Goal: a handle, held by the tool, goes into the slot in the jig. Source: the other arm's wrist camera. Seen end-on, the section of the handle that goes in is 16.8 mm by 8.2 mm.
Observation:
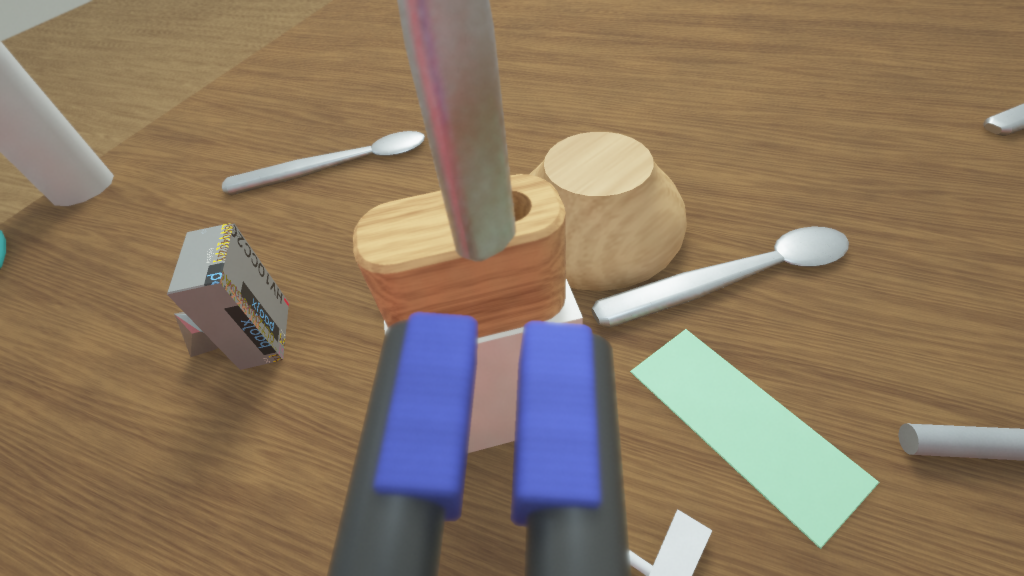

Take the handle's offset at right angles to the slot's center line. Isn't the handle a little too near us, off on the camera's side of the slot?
Yes
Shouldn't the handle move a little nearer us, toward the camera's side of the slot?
No
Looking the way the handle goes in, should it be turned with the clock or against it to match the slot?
With it
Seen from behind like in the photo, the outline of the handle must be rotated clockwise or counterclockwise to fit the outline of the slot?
clockwise
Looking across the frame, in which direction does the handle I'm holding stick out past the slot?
To the left.
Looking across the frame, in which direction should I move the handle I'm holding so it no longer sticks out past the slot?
To the right.
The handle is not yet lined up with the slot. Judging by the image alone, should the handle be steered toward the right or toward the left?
Toward the right
